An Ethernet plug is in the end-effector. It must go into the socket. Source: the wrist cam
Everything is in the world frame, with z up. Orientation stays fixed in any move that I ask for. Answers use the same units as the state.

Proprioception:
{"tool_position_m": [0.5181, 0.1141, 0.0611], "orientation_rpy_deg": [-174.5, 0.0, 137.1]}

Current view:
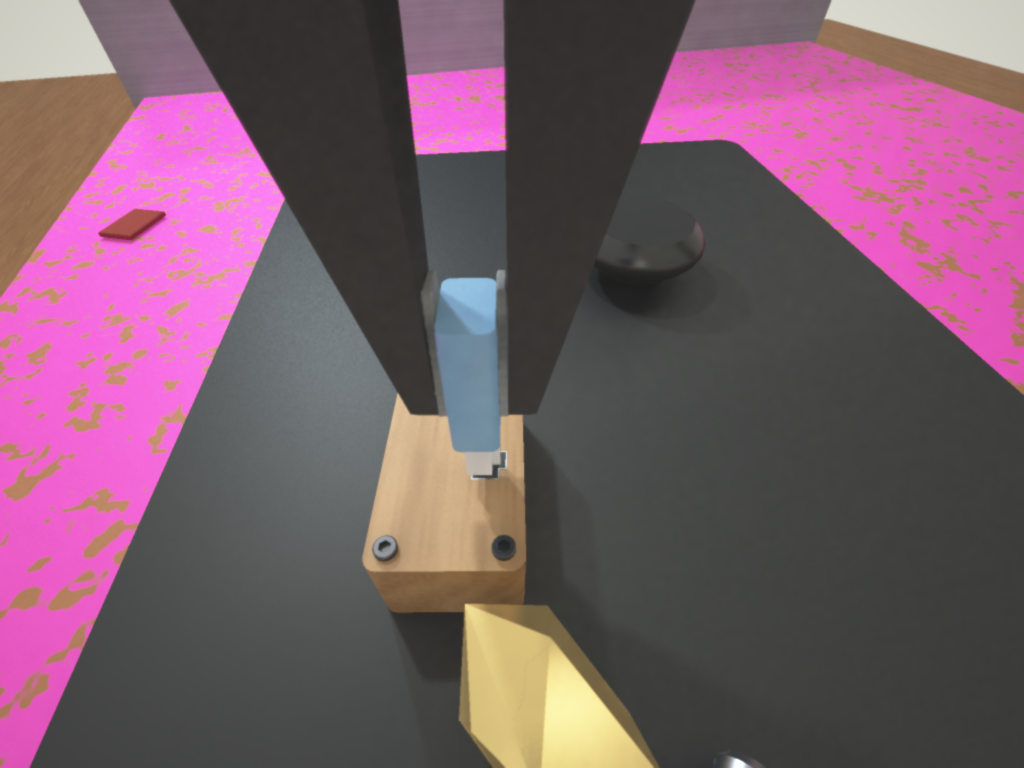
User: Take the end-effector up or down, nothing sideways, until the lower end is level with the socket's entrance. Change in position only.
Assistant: [0.0000, 0.0000, -0.0060]
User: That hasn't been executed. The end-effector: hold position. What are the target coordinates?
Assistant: [0.5181, 0.1141, 0.0611]
